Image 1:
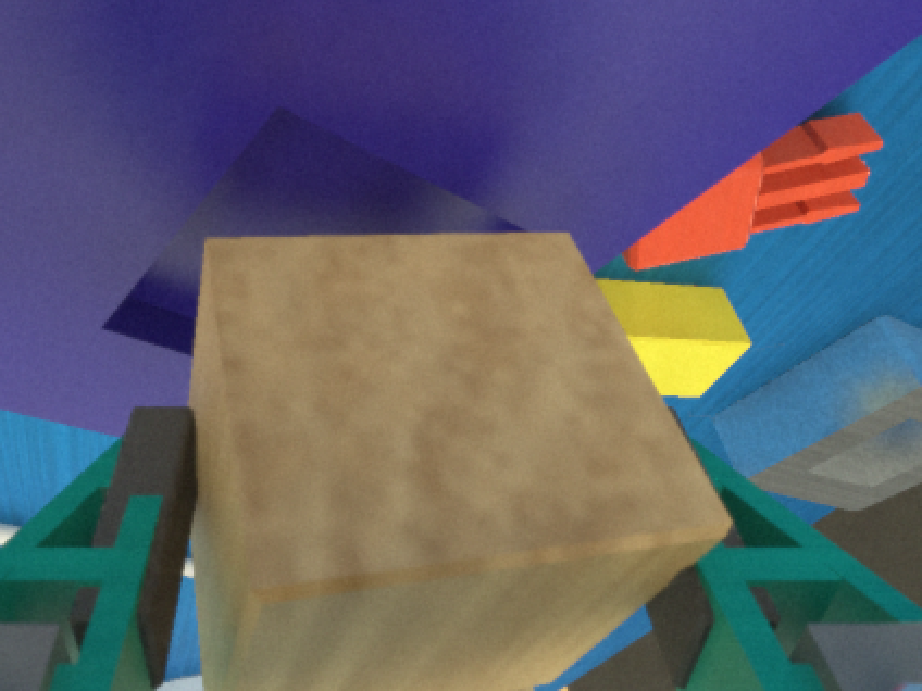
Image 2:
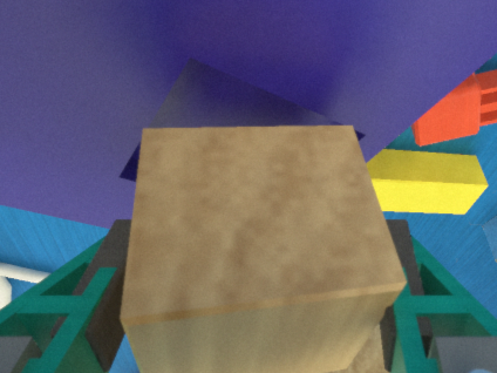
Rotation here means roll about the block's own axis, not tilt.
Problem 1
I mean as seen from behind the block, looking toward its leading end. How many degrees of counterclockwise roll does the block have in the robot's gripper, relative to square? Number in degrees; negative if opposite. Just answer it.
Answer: -11
